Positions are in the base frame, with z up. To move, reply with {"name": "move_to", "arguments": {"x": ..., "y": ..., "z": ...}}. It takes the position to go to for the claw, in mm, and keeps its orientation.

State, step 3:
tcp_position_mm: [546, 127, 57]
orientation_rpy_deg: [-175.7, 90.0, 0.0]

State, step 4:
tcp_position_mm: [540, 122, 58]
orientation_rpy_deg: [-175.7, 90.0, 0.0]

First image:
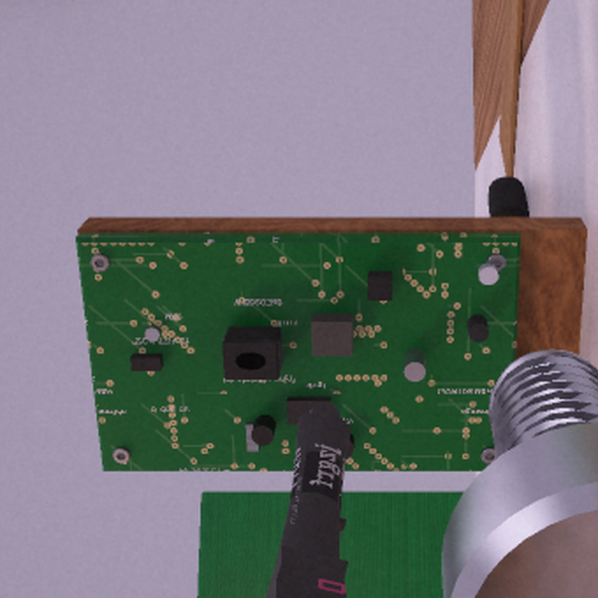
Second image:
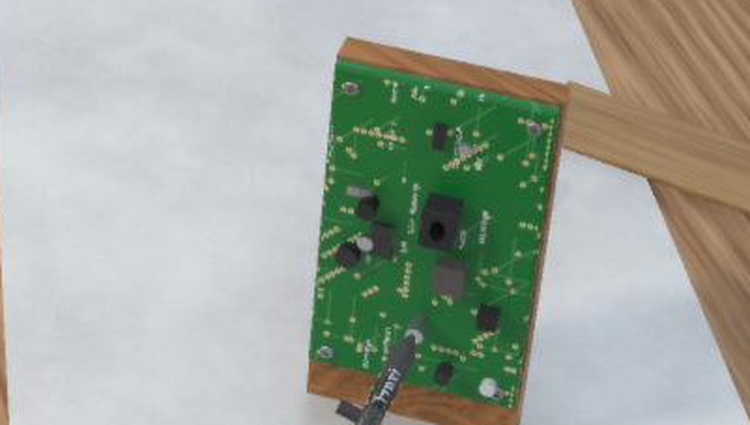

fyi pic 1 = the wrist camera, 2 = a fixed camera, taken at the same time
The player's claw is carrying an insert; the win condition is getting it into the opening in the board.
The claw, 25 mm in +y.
{"name": "move_to", "arguments": {"x": 540, "y": 147, "z": 58}}
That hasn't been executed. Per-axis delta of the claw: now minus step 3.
[-6, -5, 1]
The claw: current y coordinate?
122 mm
